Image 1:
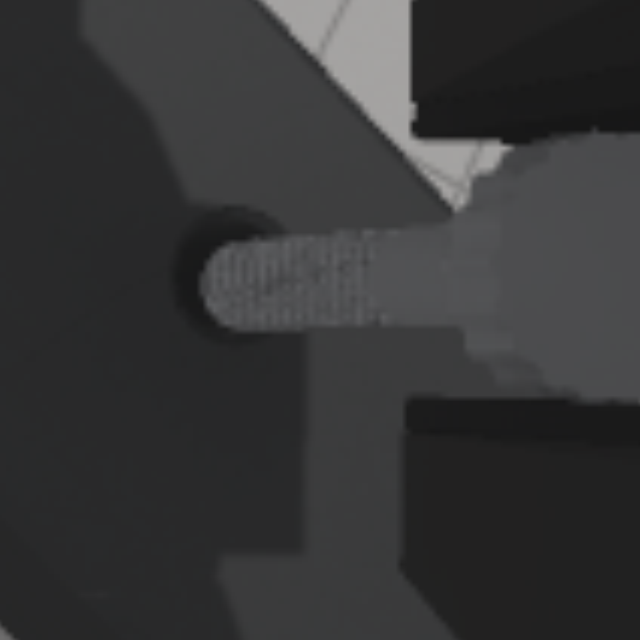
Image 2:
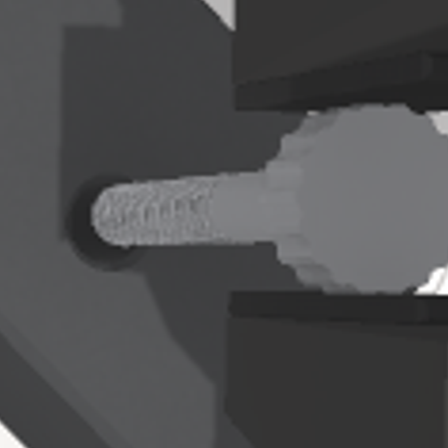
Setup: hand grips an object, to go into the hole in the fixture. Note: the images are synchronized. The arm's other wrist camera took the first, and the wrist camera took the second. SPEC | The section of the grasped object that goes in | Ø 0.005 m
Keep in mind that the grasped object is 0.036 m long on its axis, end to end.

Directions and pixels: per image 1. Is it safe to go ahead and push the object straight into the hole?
Yes. It's lined up and straight, so slide it straight in.
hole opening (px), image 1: (235, 275)
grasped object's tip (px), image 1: (240, 285)
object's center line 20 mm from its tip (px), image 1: (422, 276)
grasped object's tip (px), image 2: (119, 215)
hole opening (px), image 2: (110, 222)
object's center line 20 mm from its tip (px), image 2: (246, 207)
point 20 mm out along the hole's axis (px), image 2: (235, 216)
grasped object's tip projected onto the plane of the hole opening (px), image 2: (113, 215)
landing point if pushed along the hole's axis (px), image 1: (231, 285)

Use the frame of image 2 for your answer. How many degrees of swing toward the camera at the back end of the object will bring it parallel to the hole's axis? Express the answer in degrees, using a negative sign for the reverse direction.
0
